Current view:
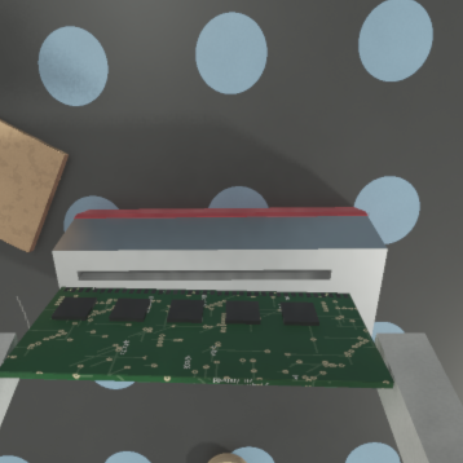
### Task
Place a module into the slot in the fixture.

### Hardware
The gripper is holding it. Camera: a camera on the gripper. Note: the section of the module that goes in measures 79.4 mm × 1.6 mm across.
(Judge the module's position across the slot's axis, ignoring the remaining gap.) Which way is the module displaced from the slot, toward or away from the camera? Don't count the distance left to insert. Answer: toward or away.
toward
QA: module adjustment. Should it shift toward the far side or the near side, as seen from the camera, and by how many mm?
Far side, 6.5 mm
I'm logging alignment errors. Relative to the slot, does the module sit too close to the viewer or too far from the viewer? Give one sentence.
It sits too close to the viewer.
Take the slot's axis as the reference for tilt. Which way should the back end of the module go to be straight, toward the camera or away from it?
Away from the camera, by 6°.
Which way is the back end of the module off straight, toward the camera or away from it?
Toward the camera, by 6°.
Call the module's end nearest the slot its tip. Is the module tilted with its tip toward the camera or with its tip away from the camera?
It's tilted 6° with its tip away from the camera.
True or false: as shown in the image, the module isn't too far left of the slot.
True
